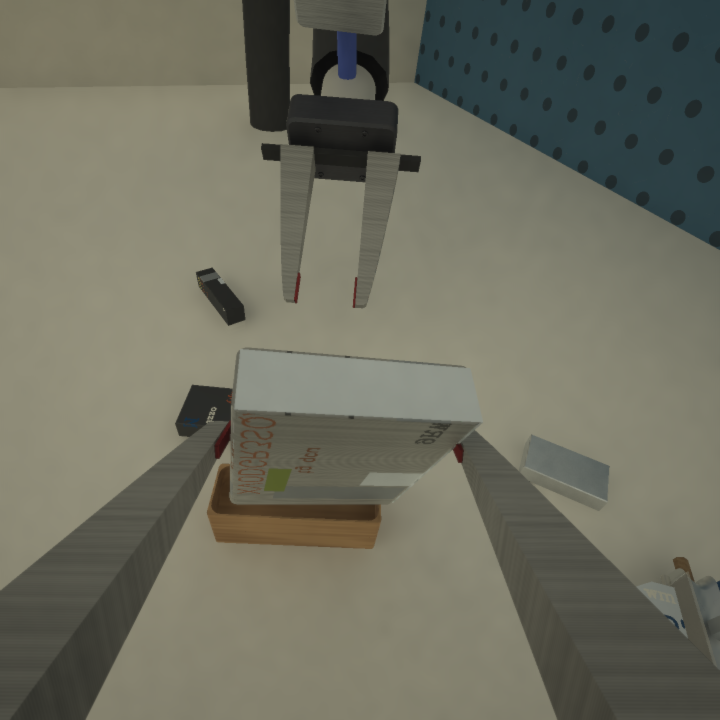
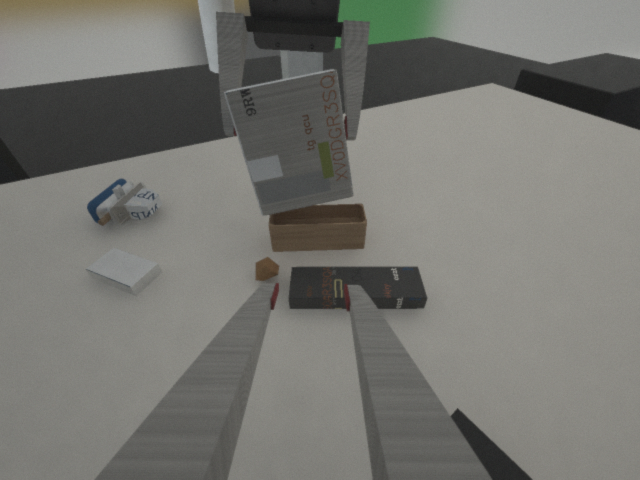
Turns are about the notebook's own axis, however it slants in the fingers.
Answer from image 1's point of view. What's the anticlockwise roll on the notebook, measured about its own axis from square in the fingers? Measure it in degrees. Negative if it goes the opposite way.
4

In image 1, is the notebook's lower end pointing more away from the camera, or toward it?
Away

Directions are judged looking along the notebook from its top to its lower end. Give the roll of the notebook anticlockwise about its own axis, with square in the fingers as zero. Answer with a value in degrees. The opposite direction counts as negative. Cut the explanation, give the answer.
4
